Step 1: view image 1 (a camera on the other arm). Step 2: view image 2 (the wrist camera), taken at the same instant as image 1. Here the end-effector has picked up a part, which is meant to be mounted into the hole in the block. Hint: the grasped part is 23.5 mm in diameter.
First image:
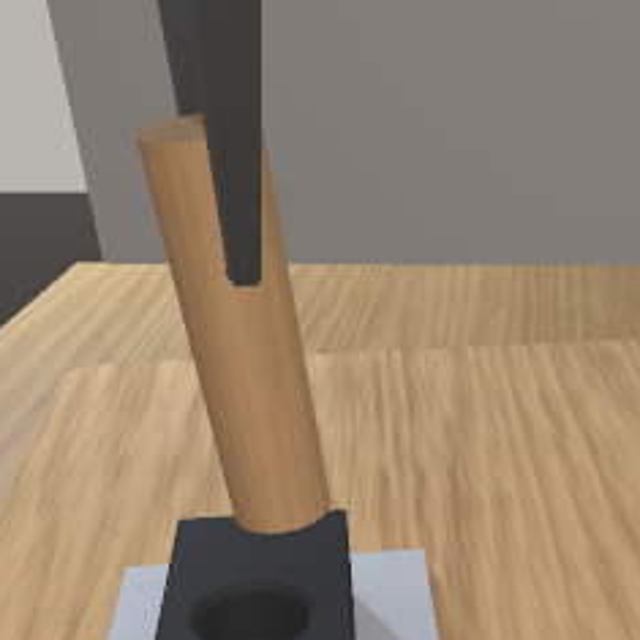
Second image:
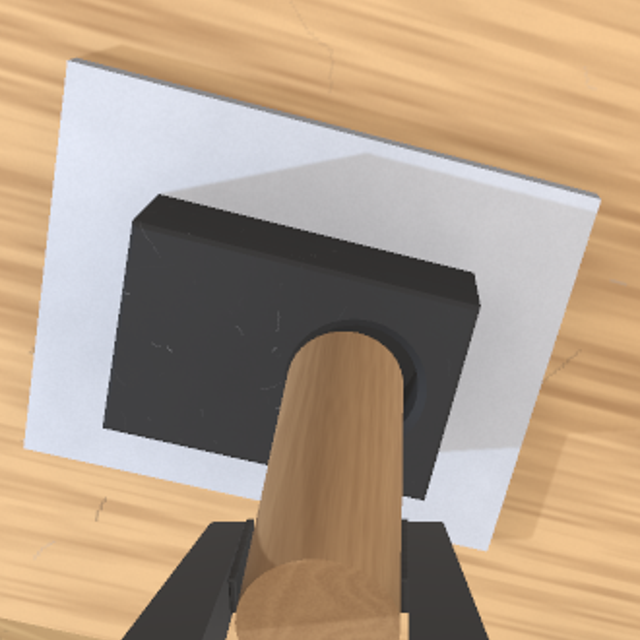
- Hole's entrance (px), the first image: (252, 614)
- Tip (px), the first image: (282, 507)
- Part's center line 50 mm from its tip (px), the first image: (234, 288)
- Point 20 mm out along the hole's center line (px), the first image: (241, 544)
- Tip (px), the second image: (345, 385)
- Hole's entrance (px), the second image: (355, 388)
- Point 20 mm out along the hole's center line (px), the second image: (351, 422)
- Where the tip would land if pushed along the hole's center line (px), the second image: (351, 341)
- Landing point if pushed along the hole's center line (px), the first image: (294, 604)
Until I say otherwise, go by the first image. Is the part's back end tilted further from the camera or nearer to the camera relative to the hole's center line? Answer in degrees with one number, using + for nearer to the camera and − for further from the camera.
1
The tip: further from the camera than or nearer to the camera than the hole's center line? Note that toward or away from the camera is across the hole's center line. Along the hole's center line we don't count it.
Further
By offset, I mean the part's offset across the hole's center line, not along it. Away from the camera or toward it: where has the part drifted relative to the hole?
Away from it
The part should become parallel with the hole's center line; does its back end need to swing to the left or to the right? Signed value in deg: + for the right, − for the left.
5
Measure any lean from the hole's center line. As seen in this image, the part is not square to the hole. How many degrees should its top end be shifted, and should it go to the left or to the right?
5 degrees, to the right
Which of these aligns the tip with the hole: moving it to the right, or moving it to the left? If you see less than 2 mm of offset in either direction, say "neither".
Left
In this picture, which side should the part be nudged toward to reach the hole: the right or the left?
It should be nudged toward the left.
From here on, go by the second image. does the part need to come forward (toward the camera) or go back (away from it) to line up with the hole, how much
back, 11.0 mm
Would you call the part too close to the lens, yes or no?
Yes
